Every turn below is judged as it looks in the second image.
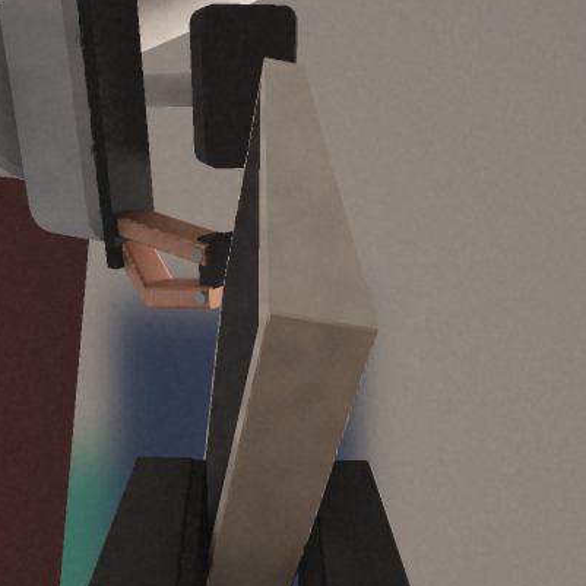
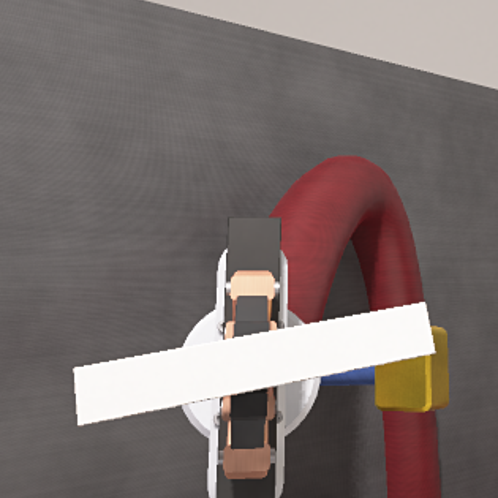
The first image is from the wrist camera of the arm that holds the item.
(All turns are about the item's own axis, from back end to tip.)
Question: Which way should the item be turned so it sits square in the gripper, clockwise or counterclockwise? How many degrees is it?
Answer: clockwise, 10 degrees
